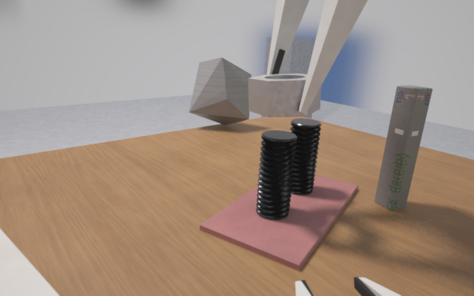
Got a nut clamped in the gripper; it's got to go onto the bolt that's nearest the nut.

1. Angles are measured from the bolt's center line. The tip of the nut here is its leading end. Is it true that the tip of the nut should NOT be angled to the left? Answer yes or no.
no
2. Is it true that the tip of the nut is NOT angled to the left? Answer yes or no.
yes
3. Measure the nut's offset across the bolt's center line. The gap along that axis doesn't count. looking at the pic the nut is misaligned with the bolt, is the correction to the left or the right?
to the left
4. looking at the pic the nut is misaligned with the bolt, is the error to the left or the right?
to the right
